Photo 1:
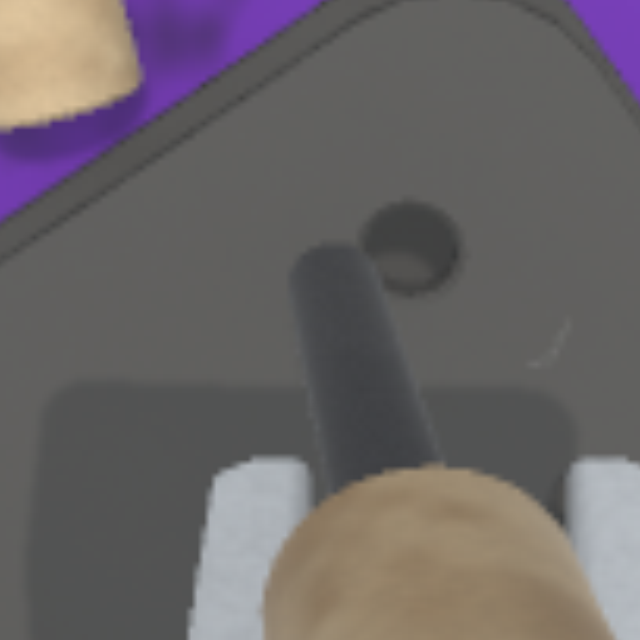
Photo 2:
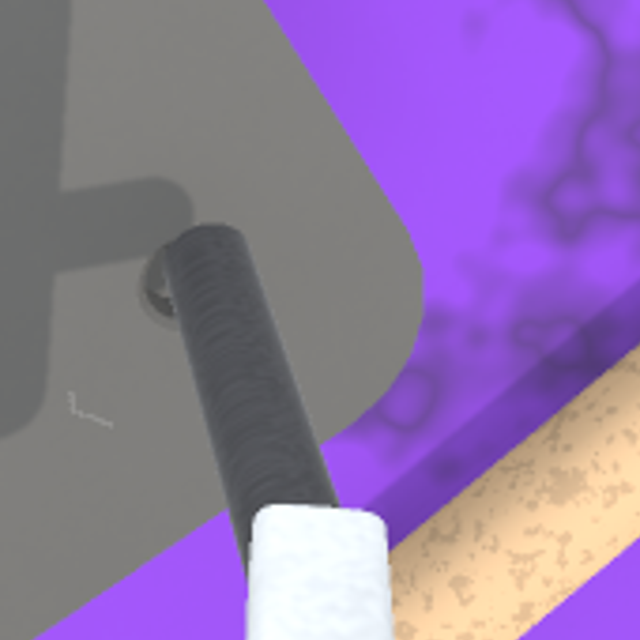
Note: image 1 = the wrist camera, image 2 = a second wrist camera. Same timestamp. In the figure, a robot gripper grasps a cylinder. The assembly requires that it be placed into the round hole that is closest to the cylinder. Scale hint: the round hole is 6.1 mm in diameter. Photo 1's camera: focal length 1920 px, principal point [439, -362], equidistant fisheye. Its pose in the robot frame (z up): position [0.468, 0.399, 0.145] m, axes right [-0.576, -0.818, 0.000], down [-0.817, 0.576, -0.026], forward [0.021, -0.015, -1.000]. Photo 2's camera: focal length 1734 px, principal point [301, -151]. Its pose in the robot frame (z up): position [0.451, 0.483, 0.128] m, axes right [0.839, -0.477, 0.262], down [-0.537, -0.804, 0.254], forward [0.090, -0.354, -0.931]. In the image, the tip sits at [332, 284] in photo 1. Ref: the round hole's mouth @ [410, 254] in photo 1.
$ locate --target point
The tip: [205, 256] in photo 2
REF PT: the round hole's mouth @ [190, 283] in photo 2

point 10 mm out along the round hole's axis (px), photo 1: [407, 302]
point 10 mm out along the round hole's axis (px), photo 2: [223, 361]
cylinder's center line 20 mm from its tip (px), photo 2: [273, 476]
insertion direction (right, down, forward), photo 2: [-0.26, -0.25, 0.93]
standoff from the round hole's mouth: 5.1 mm
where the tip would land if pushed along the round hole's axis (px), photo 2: [189, 219]
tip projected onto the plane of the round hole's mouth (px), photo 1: [337, 260]
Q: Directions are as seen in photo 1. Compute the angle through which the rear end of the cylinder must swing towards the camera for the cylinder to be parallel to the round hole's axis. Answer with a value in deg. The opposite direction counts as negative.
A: 0
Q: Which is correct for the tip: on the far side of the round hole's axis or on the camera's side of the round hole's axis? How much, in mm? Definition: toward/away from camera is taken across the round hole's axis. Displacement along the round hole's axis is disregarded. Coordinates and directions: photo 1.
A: far side, 1.0 mm
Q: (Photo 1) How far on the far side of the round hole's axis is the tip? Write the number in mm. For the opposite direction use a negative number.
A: 1.0
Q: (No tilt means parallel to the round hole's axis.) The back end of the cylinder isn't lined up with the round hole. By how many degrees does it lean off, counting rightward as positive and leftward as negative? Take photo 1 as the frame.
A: +8°
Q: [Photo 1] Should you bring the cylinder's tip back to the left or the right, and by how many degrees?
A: The right, 8°
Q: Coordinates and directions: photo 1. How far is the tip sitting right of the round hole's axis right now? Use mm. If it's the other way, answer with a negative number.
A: -4.6
